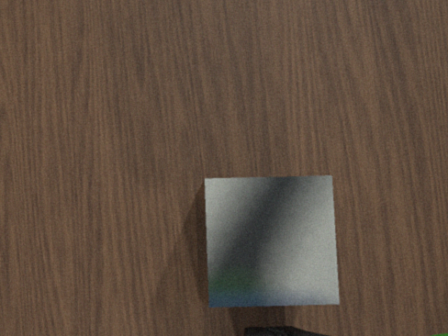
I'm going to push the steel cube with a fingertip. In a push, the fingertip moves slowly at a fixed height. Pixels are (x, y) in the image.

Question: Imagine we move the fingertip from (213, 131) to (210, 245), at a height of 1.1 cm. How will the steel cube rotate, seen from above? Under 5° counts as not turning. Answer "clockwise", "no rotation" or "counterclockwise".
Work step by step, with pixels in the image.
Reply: In the image, it goes mostly down.
The center of mass is at (258, 243). Projected to the push's height, it's at (252, 244).
The push's line passes left of the center of mass.
Pushing down, left of the center of mass, turns it counterclockwise.
Answer: counterclockwise
